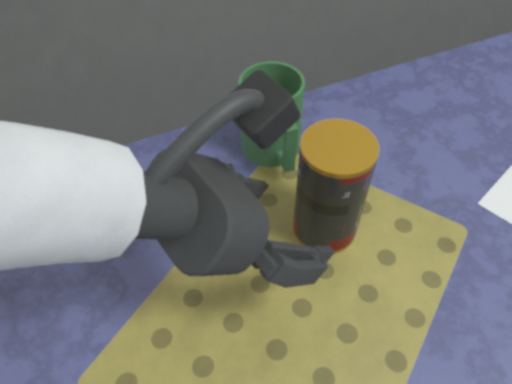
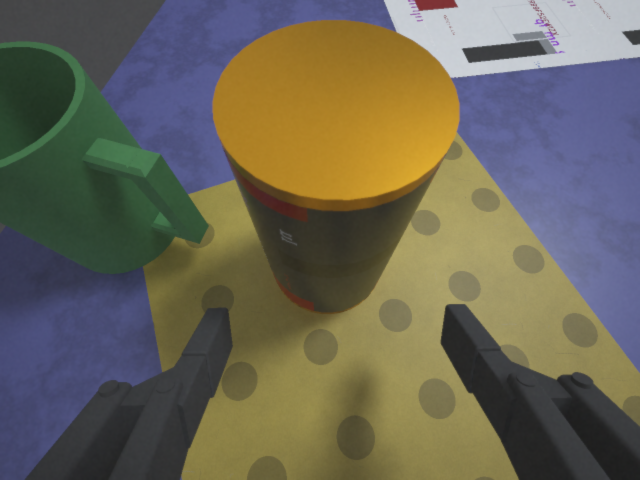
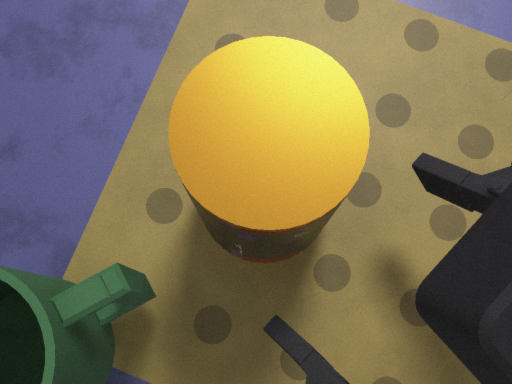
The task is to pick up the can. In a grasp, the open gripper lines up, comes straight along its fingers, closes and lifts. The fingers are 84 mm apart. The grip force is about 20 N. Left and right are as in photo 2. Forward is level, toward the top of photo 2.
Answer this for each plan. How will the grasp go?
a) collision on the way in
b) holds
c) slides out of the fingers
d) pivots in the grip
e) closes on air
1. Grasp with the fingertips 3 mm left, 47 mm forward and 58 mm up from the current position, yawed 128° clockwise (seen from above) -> b
